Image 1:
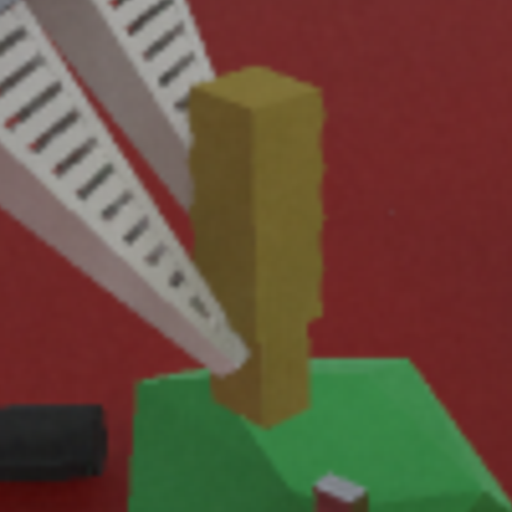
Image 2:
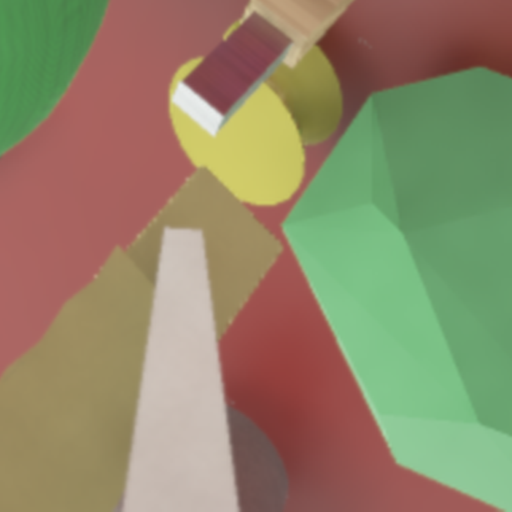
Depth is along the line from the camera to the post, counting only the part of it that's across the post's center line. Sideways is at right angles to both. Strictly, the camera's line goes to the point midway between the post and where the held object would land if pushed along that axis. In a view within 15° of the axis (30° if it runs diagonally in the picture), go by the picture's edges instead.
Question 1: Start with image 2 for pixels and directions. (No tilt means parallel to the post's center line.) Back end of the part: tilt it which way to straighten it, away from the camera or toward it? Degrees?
Toward the camera, 5°
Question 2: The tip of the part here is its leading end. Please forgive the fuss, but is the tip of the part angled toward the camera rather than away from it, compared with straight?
Yes
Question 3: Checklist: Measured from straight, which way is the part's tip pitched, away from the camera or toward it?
The tip is pitched 5° toward the camera.
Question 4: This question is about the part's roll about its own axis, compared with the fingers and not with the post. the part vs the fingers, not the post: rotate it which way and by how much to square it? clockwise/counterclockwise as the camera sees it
counterclockwise, 24°
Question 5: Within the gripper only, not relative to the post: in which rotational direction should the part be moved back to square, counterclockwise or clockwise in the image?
Counterclockwise
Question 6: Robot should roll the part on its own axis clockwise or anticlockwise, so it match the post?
anticlockwise
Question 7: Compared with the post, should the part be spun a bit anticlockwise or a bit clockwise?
anticlockwise
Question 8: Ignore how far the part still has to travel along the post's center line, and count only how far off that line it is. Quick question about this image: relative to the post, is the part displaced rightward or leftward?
It's displaced rightward.
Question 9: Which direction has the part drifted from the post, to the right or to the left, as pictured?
It has drifted to the right.
